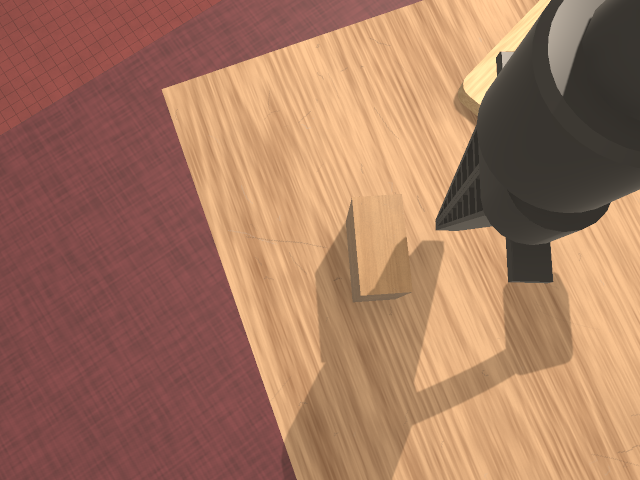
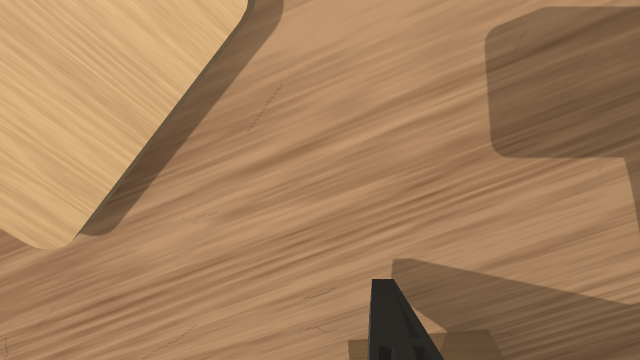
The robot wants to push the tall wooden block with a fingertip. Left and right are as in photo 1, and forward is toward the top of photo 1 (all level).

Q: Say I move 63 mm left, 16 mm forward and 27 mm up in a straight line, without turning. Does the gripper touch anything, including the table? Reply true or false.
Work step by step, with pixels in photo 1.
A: Path of the gripper's tip: (446, 225) to (361, 192)
Height above the table: 18 mm to 45 mm
After 31 mm, a finger hits the tall wooden block at (403, 211).
Answer: true
